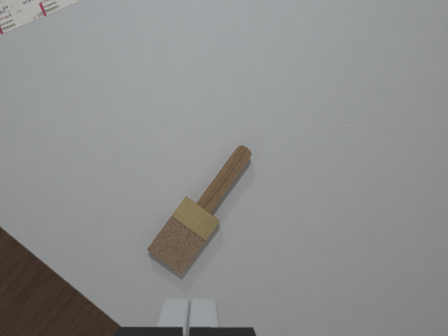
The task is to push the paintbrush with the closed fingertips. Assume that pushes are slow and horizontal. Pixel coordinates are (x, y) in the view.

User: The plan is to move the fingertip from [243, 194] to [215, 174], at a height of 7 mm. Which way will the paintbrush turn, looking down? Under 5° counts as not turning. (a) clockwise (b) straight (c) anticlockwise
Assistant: c
